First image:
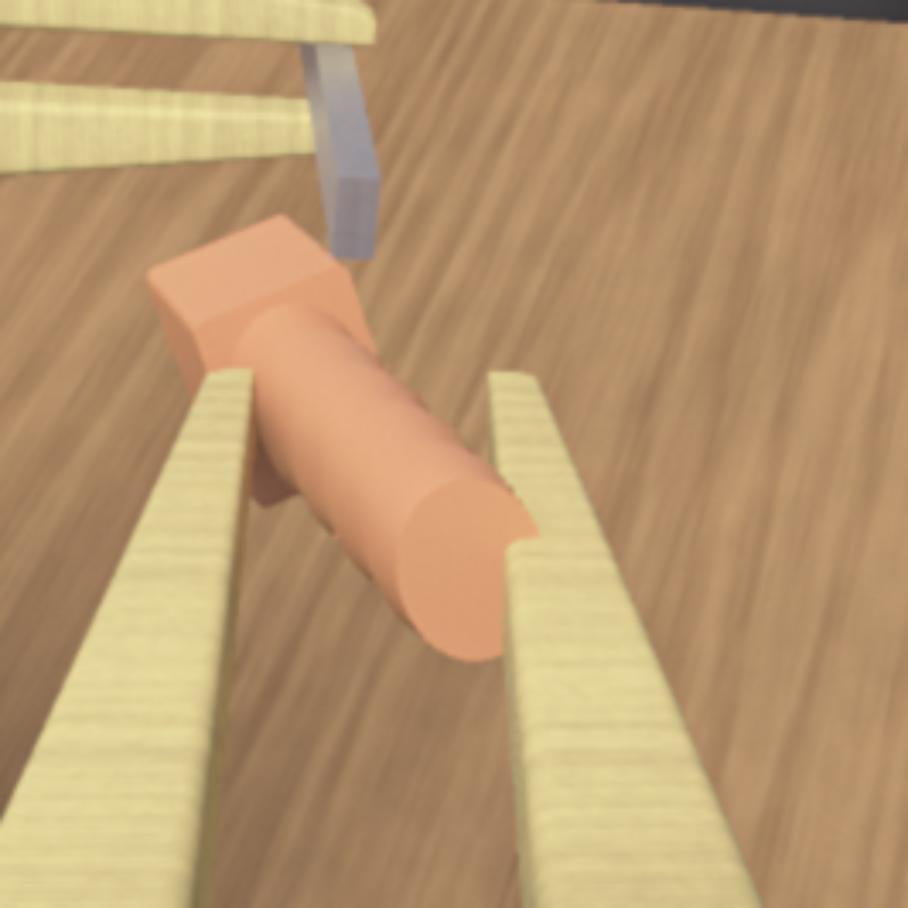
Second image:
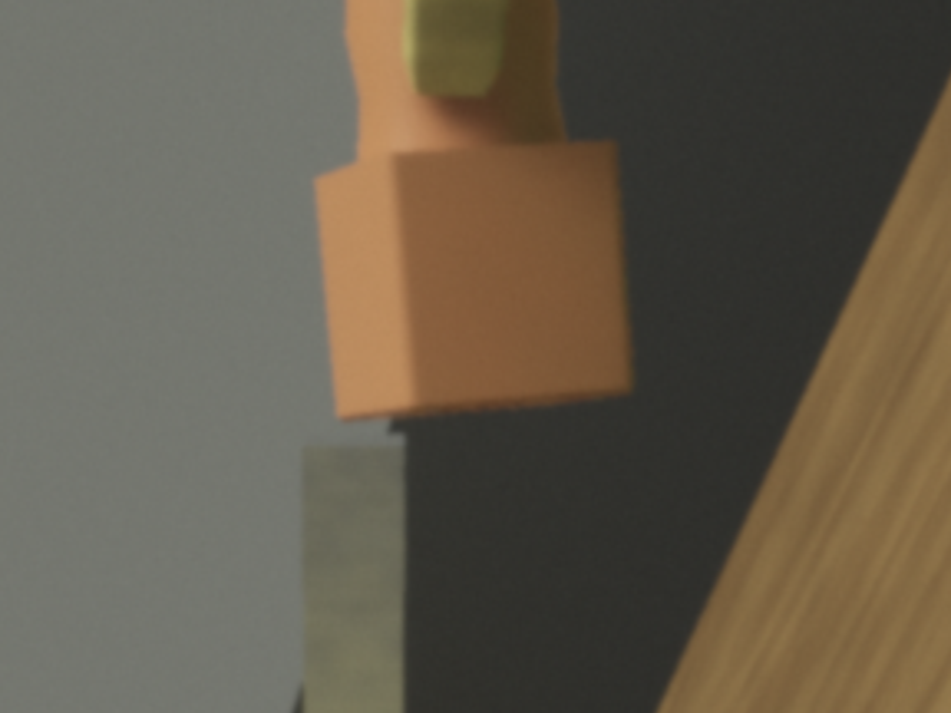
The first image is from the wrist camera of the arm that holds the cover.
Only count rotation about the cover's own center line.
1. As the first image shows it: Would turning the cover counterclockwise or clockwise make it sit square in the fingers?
Clockwise
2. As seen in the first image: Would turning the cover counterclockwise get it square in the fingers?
No
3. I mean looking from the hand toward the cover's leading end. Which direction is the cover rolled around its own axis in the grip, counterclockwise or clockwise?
Counterclockwise
